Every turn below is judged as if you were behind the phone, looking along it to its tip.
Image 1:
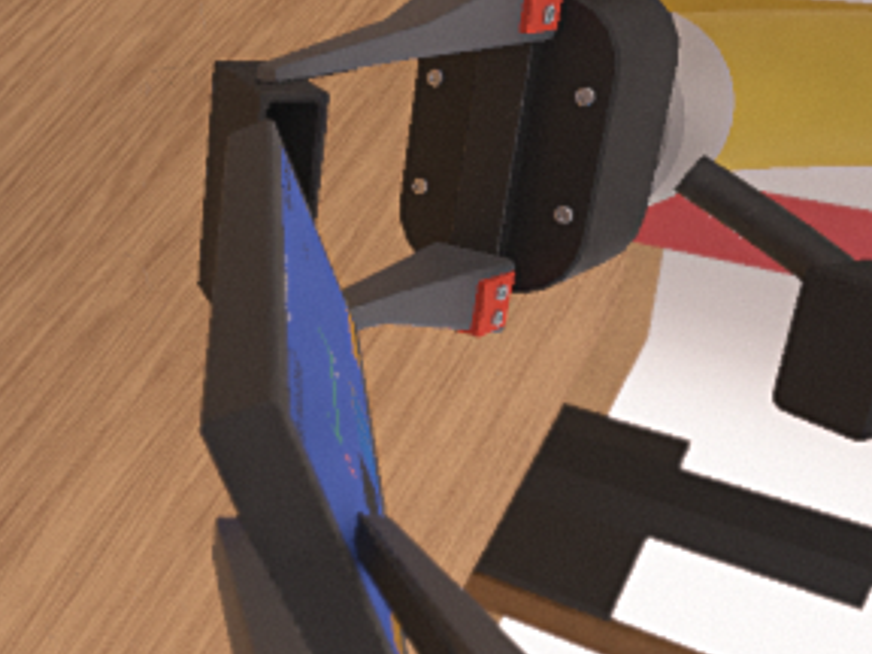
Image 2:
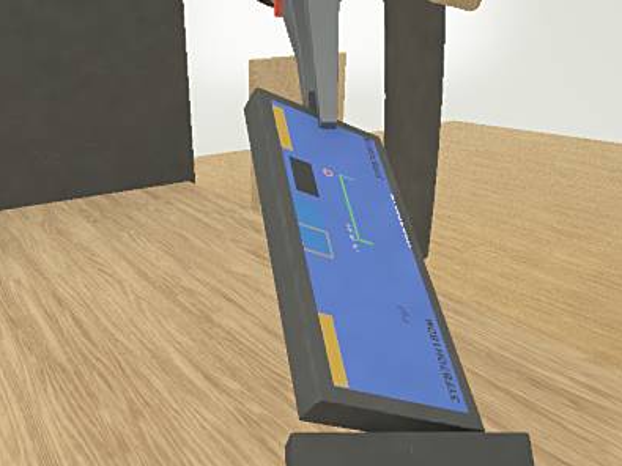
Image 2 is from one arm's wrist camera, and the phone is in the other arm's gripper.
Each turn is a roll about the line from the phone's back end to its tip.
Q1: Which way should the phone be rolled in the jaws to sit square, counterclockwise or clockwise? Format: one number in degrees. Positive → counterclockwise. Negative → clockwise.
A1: -27
